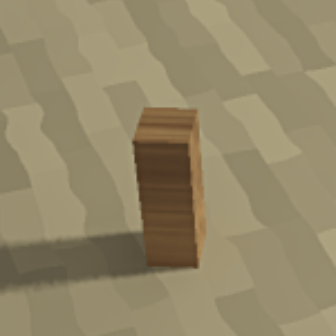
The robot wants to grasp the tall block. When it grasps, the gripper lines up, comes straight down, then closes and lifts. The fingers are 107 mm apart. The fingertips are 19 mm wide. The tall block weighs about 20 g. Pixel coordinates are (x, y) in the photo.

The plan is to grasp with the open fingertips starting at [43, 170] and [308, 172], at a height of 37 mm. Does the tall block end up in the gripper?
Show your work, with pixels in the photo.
Way in: clear.
The fingers overlap it by 25 mm from their tips.
Width at the pads: 21 mm
Once gripped, the pads press on it head-on.
Weight: about 20 g
Center of mass: [171, 189], 6 mm horizontally from the middle of where it's gripped
The pads can hold that.
Answer: Yes.
